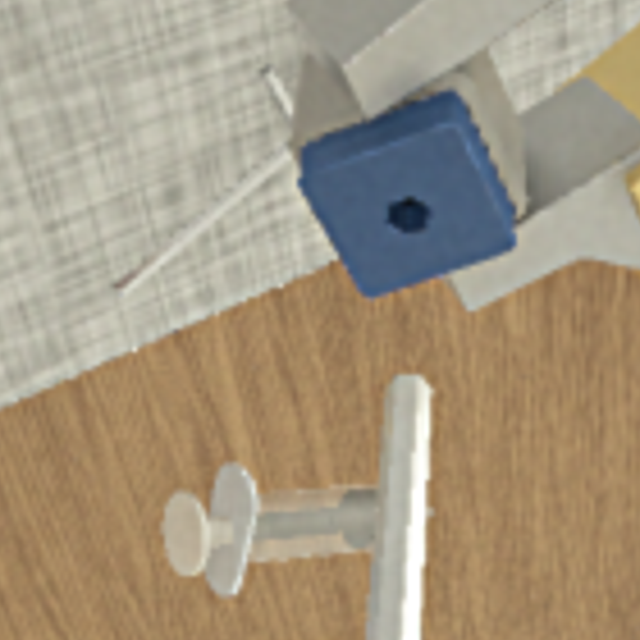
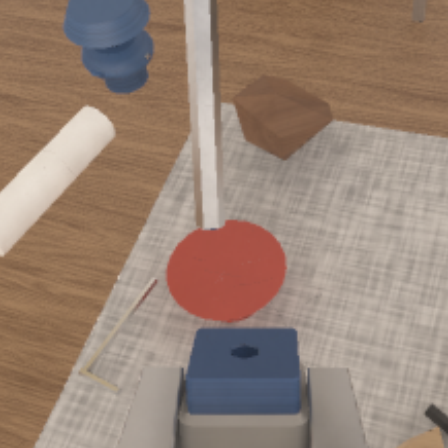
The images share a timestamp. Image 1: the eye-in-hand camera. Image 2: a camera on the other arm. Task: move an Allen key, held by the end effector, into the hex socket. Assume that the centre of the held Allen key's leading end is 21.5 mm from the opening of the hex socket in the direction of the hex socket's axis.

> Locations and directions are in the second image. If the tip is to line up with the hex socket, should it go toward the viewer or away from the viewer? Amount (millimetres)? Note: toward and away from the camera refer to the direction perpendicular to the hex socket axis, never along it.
toward, 2.3 mm

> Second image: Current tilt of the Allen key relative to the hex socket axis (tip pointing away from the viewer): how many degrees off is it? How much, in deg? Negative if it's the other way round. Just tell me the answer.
-2

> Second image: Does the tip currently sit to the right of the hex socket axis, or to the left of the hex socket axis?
left

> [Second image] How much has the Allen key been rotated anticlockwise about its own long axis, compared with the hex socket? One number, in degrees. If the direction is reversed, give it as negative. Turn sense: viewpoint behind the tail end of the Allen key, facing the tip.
-23
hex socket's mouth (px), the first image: (408, 217)
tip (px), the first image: (408, 387)
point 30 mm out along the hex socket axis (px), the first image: (403, 405)
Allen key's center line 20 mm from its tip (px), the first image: (398, 534)
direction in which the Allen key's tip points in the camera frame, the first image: [0.05, -0.75, 0.66]
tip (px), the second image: (210, 226)
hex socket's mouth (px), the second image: (244, 350)
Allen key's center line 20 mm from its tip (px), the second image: (204, 96)
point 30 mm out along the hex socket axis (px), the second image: (240, 177)
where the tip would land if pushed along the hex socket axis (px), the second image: (215, 345)
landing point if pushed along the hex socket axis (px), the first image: (411, 257)
